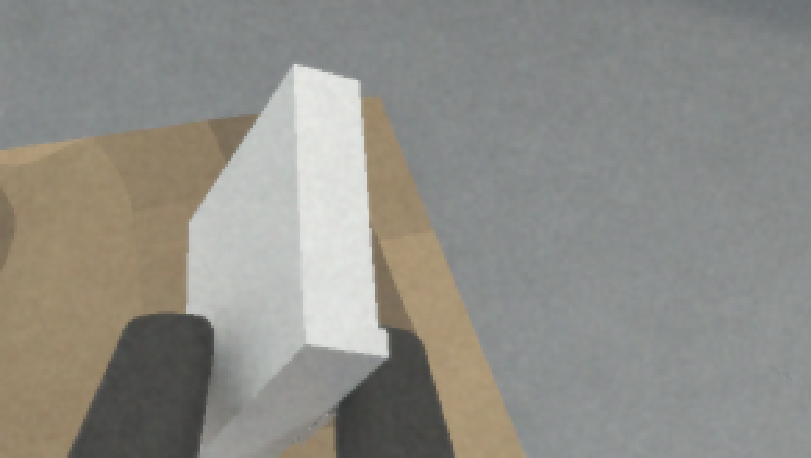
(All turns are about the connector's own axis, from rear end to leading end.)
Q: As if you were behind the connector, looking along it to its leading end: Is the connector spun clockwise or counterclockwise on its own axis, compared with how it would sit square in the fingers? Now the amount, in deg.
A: clockwise, 21 deg
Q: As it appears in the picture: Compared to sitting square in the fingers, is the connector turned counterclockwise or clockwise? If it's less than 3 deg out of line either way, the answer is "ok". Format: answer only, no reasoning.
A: clockwise
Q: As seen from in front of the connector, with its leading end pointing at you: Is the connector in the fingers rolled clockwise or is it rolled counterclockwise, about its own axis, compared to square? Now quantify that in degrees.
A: counterclockwise, 21 deg
